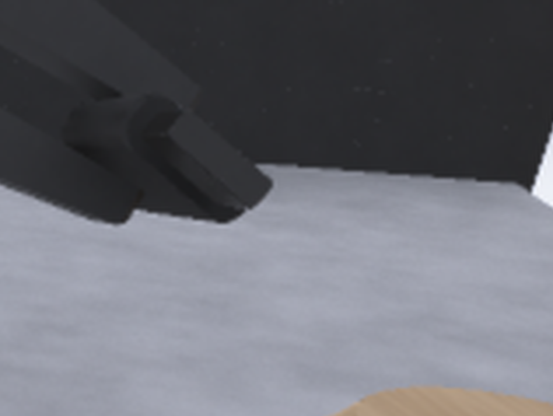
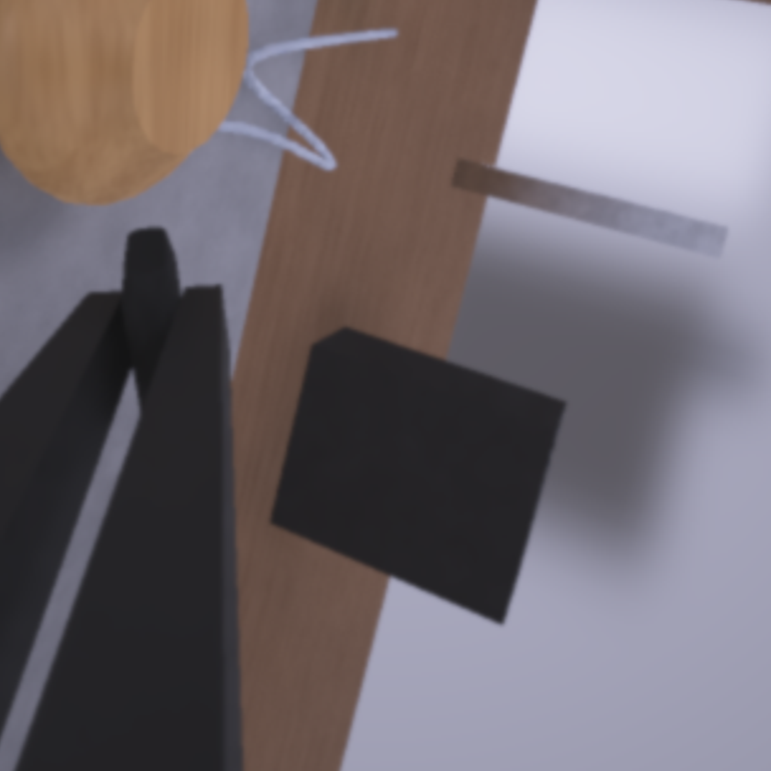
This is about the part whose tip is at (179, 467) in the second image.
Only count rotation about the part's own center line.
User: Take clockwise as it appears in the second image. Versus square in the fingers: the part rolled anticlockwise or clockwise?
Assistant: anticlockwise
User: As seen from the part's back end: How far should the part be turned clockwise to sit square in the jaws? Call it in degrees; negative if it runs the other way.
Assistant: 9.9
